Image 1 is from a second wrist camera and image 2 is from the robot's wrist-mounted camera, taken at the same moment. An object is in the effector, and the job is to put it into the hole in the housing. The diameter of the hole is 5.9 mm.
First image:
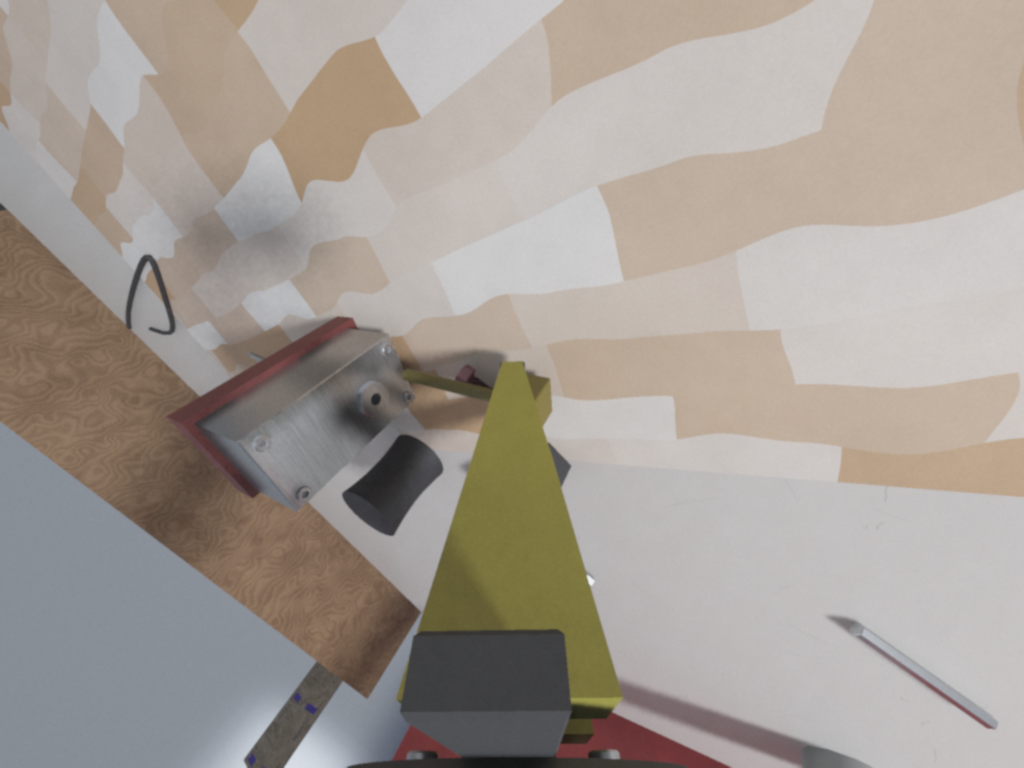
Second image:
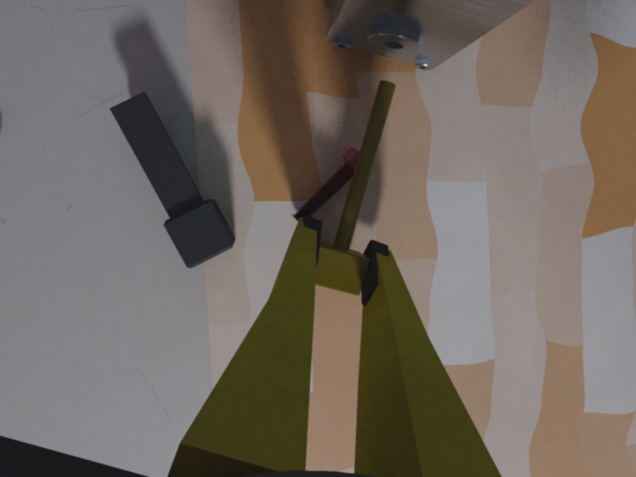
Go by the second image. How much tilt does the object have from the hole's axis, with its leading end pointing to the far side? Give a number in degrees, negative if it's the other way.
+1

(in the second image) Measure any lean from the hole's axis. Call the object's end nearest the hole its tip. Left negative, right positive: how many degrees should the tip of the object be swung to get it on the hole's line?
-4°

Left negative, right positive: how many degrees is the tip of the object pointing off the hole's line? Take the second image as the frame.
4°

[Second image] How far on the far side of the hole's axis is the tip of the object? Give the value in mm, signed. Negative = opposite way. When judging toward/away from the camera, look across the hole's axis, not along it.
+16.3
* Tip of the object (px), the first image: [406, 374]
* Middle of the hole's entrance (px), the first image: [376, 399]
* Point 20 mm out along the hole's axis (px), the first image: [408, 407]
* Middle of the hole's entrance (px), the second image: [393, 45]
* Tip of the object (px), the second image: [387, 83]
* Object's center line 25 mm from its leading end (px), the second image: [367, 156]
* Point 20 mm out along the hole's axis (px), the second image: [379, 111]
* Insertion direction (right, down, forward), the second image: [0.21, -0.97, -0.08]
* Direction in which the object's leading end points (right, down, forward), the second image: [0.27, -0.96, -0.08]
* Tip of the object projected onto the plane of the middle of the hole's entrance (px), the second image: [392, 61]
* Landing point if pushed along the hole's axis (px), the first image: [395, 372]

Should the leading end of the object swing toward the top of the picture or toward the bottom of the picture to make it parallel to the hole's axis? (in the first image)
Down

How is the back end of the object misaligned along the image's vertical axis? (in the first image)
Tilted down
